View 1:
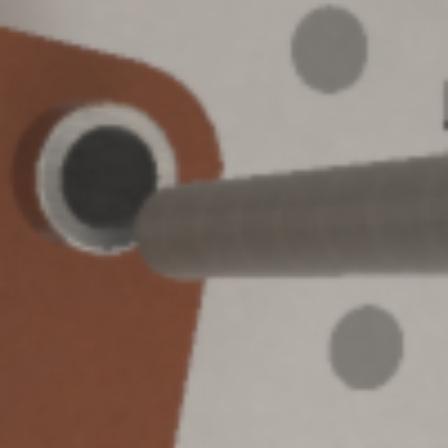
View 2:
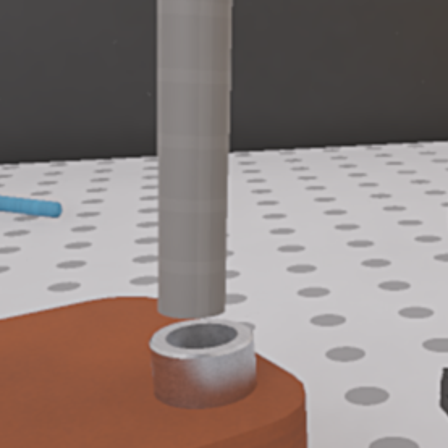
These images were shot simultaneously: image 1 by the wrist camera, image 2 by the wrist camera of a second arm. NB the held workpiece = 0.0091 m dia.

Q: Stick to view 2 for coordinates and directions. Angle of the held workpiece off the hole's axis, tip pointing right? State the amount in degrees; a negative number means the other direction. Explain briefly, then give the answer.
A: Tip at [191, 309]
30 mm back along its center line: [193, 82]
If it were straight, that would be at [174, 83]
The difference has a component of 20.0 px right
At about 8.04 px/mm, that's 20.0 / 8.04 = 2.5 mm
Its tail end leans asin(2.5 / 30) = 5° that way, so its tip points left
Answer: -5
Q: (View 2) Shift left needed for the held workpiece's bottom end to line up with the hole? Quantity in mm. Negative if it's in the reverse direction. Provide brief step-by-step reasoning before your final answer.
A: Tip at [191, 309], hole at [201, 335]
Gap along the axis ≈ 6.4 mm
Pushed straight in, it lands at [195, 353]
Its miss has a component of 7.9 px left
Scale that way ≈ 7.19 px/mm
Offset = 7.9 / 7.19 = 1.1 mm
Answer: -1.1
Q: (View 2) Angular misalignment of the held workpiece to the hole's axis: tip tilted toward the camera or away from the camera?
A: toward
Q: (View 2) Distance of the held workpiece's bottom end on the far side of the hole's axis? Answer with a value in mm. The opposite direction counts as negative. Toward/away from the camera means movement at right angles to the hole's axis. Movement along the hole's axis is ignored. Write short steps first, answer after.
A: View 2: tip at [191, 309], hole at [201, 335]
View 1: tip at [178, 231], hole at [109, 178]
Let g be the gap along the axis, d the offset away from view 2's camera, and s the offset to the right in view 2
s ≈ -1.1 mm
In view 2 it looks 3.6 mm out along the axis: 0.93 g + 0.35 d = 3.6
In view 1 it looks 7.4 mm out along the axis: 0.37 g - 0.81 d + 0.44 s = 7.4
Solving: g = 6.4 mm, d = -6.8 mm
Answer: -6.8
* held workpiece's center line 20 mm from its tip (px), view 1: [269, 226]
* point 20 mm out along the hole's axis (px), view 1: [191, 189]
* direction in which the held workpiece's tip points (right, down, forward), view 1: [-0.63, 0.07, 0.78]
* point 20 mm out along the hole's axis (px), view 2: [191, 200]
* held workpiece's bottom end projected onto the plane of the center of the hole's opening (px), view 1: [152, 227]
